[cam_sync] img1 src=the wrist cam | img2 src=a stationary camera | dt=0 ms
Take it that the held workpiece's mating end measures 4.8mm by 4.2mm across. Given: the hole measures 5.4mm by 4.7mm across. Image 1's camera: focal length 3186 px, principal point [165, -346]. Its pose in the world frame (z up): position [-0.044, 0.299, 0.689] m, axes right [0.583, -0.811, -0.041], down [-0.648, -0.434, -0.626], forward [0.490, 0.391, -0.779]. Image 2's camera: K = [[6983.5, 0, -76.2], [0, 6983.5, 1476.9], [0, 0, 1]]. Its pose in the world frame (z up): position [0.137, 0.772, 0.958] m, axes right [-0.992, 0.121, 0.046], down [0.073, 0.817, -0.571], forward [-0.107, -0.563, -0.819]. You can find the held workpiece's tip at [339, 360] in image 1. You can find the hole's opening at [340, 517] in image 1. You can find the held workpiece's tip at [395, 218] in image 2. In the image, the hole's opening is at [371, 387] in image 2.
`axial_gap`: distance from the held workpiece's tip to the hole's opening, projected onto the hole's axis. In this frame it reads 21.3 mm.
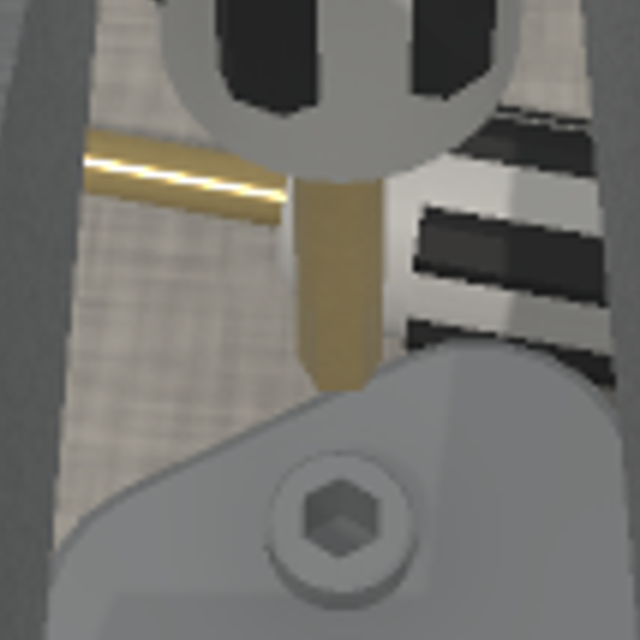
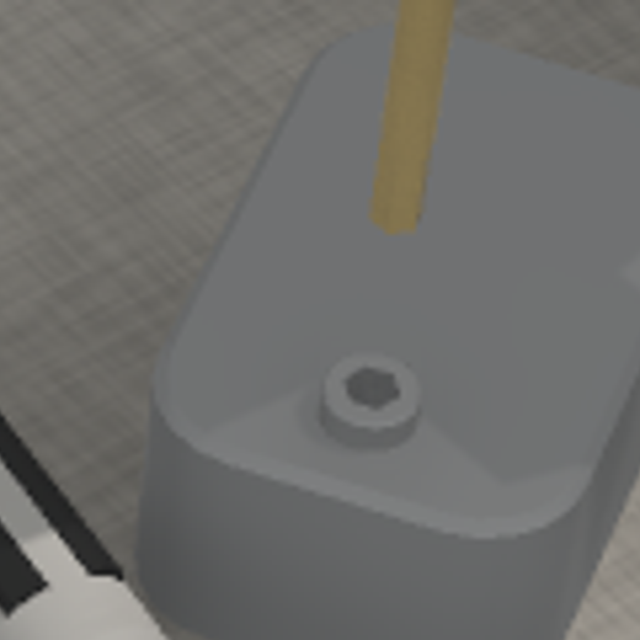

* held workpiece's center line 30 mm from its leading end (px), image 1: [339, 88]
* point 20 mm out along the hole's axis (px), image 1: [341, 373]
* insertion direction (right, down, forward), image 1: [0.04, 0.63, 0.78]
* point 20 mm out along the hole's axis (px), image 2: [394, 227]
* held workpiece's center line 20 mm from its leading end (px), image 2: [420, 48]
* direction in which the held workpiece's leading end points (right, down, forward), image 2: [-0.05, 0.57, 0.82]
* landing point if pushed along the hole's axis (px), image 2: [371, 389]
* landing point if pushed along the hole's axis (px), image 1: [339, 515]
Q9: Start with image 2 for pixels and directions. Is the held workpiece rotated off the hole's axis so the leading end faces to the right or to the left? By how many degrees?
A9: 0°
